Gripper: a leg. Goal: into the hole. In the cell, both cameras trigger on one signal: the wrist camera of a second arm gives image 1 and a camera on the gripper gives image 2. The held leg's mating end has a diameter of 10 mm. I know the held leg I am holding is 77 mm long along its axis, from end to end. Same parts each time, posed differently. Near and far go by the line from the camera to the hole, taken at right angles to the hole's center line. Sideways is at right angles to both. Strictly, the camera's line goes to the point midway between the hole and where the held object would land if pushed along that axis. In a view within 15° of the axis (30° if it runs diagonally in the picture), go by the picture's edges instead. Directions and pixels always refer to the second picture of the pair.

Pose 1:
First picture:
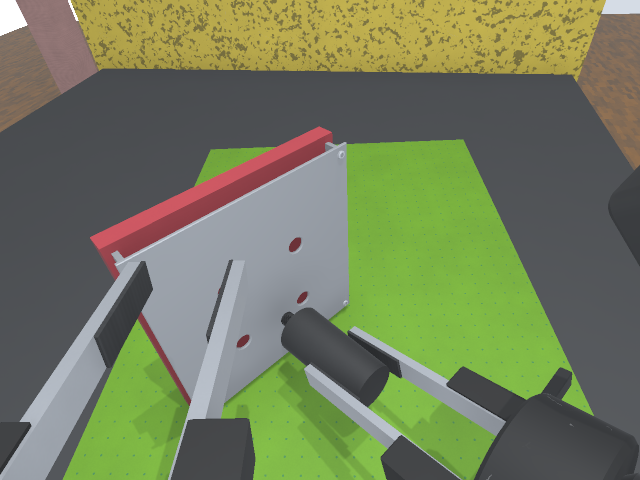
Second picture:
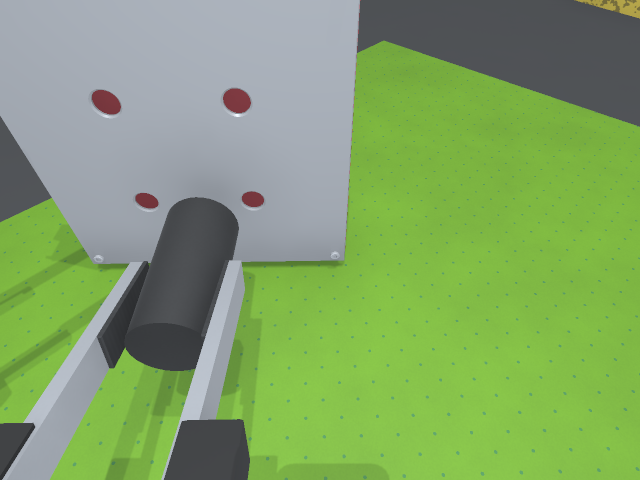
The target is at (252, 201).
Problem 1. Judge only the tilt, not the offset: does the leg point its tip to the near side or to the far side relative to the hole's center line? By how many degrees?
5° to the far side

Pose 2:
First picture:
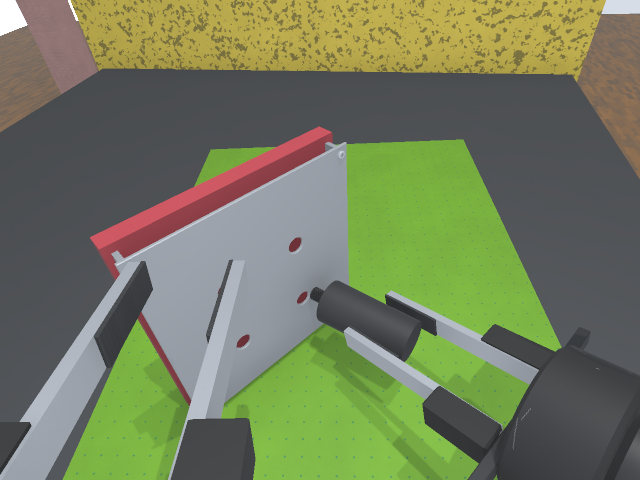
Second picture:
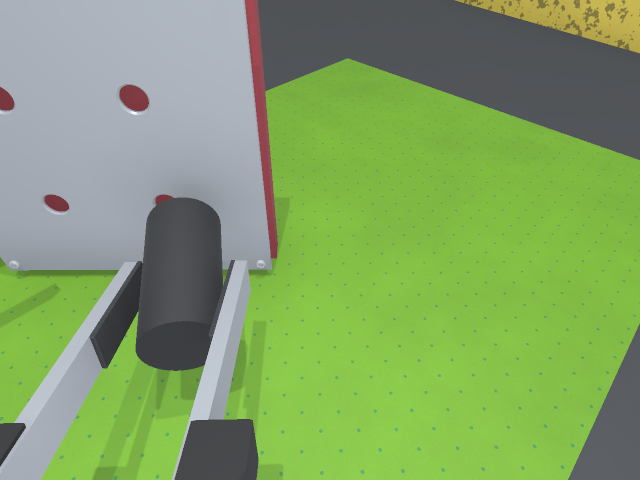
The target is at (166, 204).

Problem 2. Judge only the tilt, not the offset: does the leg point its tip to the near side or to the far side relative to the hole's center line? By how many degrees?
6° to the far side

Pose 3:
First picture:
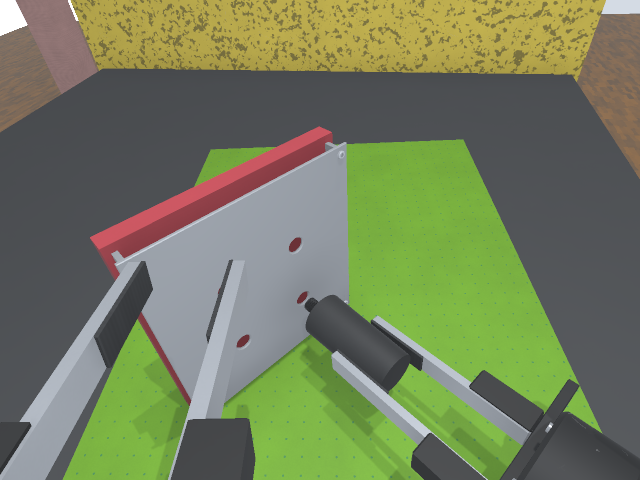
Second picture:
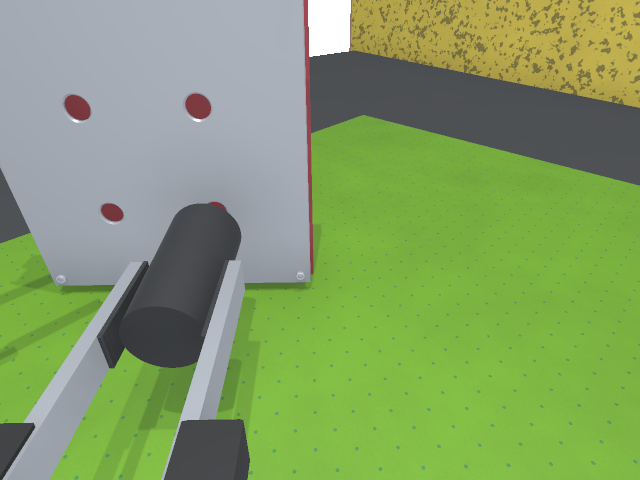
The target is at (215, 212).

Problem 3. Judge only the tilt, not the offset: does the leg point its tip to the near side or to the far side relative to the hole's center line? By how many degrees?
0°

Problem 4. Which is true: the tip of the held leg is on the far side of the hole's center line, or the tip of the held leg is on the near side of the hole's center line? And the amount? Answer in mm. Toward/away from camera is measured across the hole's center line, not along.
0 mm

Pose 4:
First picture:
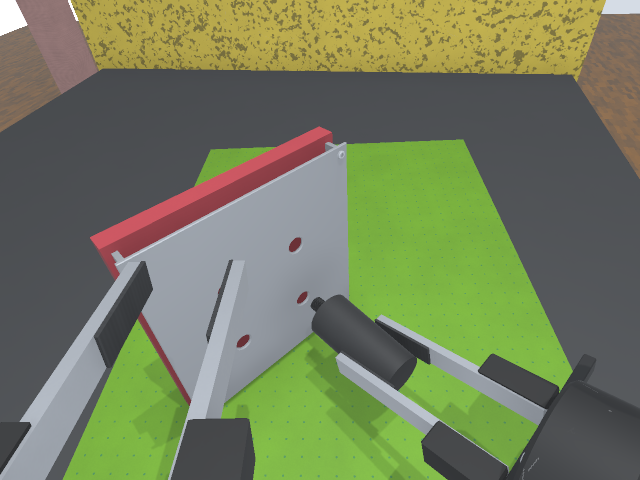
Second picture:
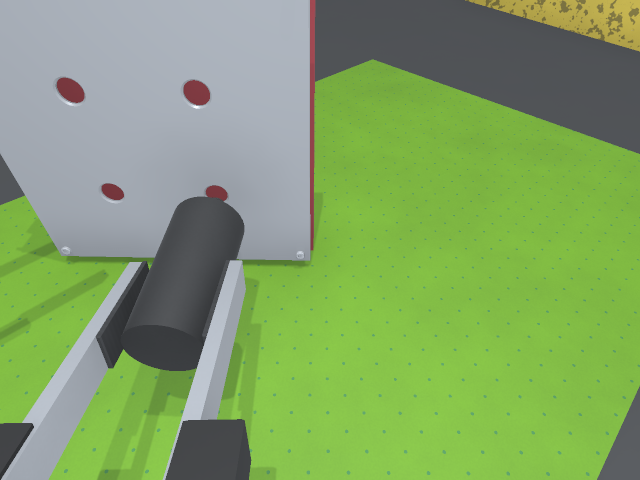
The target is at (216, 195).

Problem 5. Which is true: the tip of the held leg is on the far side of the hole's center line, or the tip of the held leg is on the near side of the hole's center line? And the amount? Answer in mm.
3 mm to the near side
